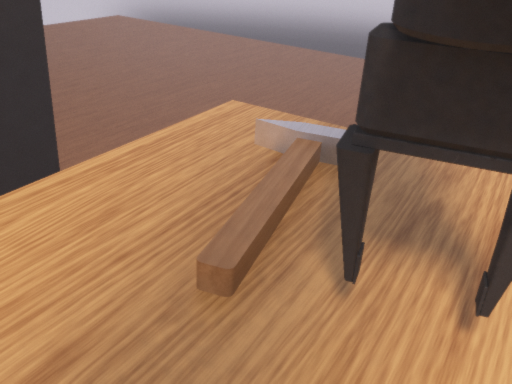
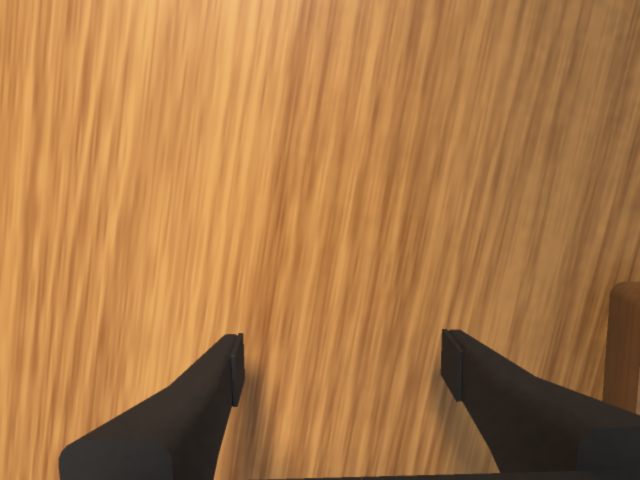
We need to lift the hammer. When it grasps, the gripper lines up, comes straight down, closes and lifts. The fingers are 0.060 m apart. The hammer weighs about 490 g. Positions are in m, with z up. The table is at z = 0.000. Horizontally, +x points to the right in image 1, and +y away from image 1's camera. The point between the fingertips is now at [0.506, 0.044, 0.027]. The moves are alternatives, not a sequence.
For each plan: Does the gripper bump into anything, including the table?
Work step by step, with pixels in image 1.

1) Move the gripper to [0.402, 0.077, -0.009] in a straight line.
Path of the gripper's tip: [414, 291] to [216, 298]
Height above the table: 0.027 m to -0.009 m
After 0.063 m, a finger hits the hammer at [234, 266].
Answer: Yes.

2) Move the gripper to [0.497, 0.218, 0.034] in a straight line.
Path of the gripper's tip: [414, 291] to [346, 151]
Height above the table: 0.027 m to 0.034 m
Nothing is in the way.
Answer: No.

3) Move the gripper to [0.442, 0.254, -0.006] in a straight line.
Path of the gripper's tip: [414, 291] to [274, 173]
Height above the table: 0.027 m to -0.006 m
After 0.101 m, a finger hits the hammer at [278, 204].
Answer: Yes.
